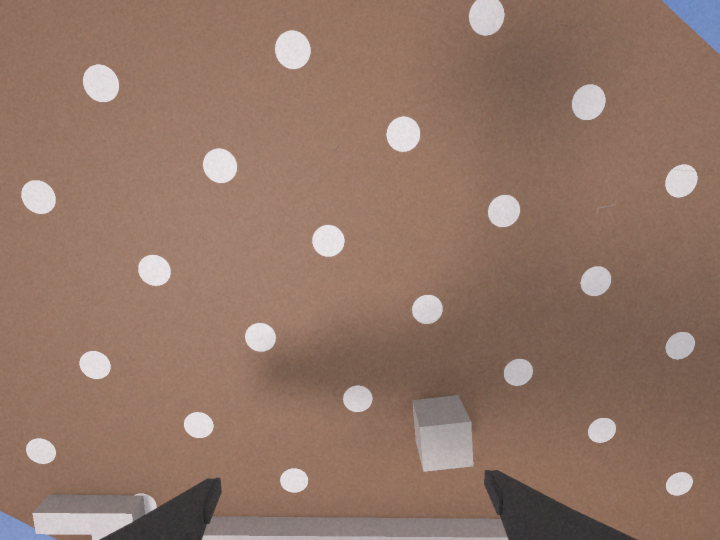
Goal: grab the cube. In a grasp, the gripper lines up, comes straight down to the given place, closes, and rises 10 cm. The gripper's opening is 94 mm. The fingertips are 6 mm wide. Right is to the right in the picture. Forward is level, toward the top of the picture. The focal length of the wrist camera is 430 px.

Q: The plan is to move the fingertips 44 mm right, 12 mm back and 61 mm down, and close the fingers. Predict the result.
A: It's held firmly, and lifts cleanly.

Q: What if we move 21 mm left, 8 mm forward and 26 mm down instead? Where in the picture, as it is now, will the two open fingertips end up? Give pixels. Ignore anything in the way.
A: (185, 421) and (414, 416)

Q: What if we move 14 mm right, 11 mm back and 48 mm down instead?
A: (281, 430) and (480, 425)

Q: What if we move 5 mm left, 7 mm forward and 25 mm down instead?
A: (226, 425) and (455, 419)

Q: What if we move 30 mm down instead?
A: (241, 433) and (461, 427)

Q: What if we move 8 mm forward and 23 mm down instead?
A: (236, 425) and (468, 419)
